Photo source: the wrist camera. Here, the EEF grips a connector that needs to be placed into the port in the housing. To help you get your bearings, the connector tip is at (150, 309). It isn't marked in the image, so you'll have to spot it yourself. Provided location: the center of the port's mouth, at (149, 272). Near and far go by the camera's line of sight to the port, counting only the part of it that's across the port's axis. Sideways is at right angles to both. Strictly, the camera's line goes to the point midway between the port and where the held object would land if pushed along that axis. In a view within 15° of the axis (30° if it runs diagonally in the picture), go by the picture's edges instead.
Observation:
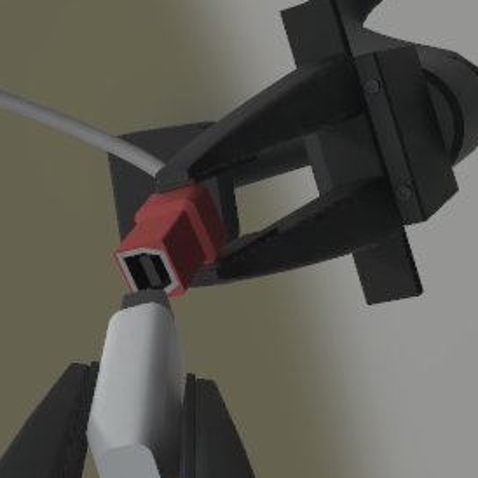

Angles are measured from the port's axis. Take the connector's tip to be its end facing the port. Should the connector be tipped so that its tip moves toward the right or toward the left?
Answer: Its tip should move toward the right.

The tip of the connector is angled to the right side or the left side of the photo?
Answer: It is angled to the left side.

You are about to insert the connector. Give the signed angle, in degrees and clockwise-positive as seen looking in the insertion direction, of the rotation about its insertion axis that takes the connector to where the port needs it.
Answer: -6°

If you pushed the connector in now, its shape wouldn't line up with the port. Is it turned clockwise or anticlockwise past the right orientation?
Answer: It's turned clockwise past it.

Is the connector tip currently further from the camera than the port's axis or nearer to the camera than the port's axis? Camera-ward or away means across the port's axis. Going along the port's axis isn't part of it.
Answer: Nearer

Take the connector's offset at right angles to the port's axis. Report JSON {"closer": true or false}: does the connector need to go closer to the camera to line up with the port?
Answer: {"closer": false}

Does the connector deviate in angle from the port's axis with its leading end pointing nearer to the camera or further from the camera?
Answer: Further
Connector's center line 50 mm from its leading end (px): (129, 477)
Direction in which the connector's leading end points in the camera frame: [0.04, -0.22, 0.97]
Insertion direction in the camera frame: [0.35, -0.35, 0.87]
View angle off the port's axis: 38°
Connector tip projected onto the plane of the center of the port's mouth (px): (176, 272)
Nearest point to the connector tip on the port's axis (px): (121, 310)
